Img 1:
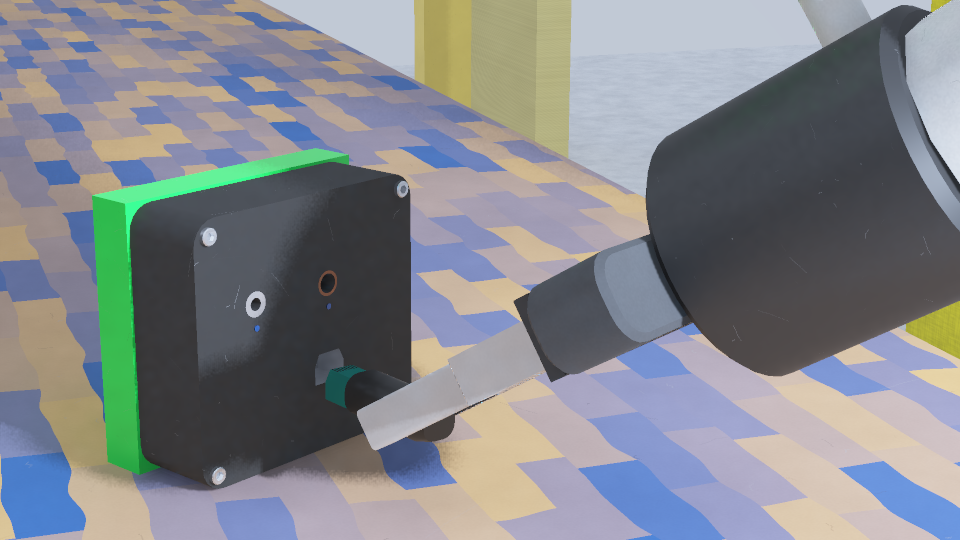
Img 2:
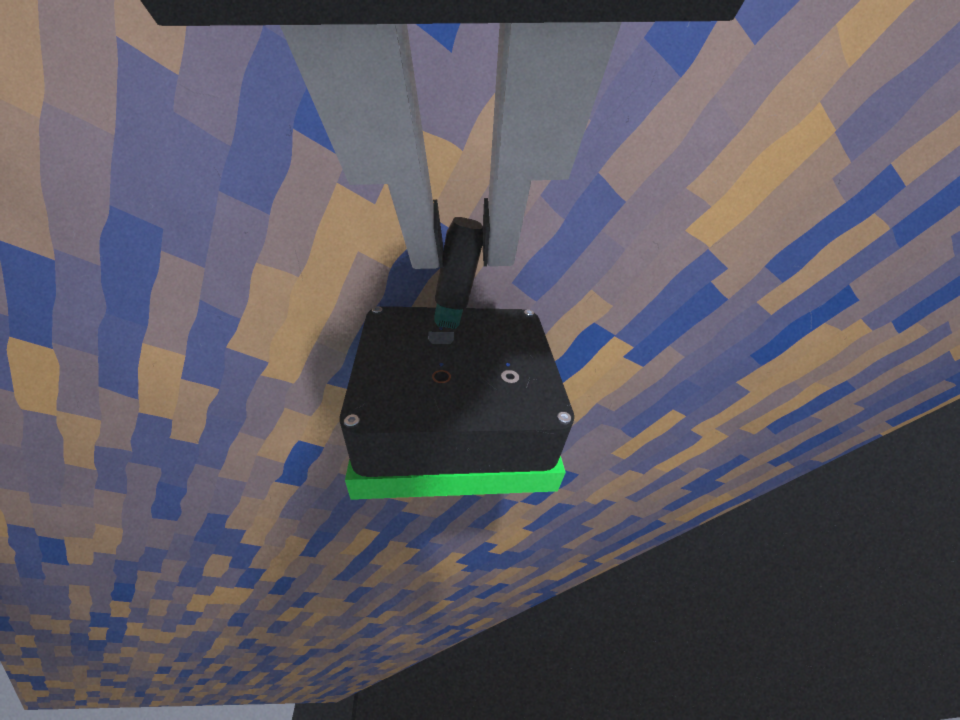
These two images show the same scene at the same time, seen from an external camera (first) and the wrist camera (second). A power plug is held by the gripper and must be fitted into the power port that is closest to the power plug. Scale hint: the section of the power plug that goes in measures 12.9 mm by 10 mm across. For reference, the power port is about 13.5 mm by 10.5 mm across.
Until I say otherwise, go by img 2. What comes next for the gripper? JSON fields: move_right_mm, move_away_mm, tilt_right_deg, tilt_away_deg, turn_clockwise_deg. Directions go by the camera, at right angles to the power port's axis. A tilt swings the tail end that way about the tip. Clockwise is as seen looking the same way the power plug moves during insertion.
{"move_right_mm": -2.7, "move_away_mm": -2.7, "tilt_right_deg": -9, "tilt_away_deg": 0, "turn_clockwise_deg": -2}
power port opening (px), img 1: (329, 366)
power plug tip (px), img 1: (340, 381)
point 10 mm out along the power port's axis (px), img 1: (350, 372)
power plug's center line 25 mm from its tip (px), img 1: (386, 400)
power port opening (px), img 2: (441, 337)
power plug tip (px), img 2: (446, 322)
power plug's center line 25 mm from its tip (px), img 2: (455, 279)
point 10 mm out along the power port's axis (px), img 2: (441, 322)
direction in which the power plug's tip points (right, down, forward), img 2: [-0.23, 0.74, 0.63]
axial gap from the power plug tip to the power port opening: 8.1 mm
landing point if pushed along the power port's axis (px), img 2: (446, 334)
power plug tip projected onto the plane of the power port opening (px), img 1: (323, 375)
